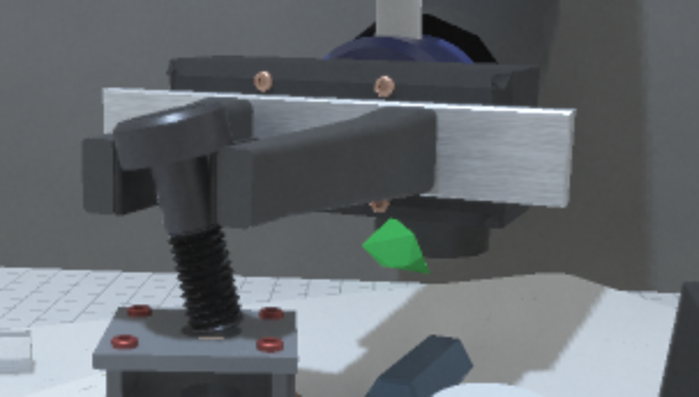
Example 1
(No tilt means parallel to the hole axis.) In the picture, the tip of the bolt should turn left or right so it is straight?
left
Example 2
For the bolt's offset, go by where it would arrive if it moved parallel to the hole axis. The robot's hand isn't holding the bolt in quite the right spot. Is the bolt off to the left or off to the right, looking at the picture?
It's off to the right.
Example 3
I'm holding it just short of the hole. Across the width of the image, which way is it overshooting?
To the right.
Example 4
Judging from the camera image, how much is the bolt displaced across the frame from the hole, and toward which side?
1.2 mm toward the right
